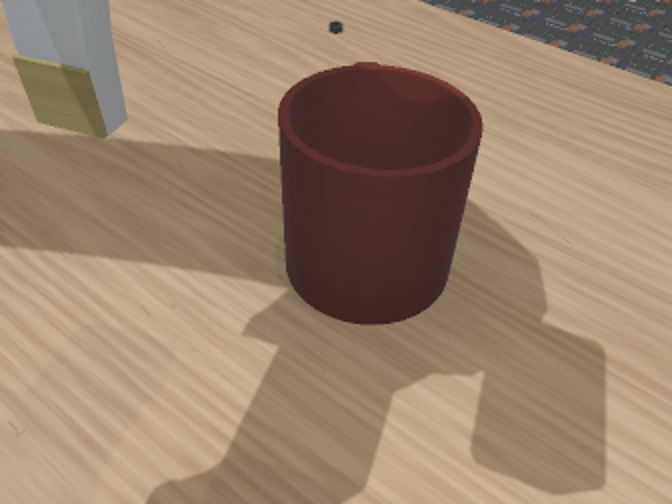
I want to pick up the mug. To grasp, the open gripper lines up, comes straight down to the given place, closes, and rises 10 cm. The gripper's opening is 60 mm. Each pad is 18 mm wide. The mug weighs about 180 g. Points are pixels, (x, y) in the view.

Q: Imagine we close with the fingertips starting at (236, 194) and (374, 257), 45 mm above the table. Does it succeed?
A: No.
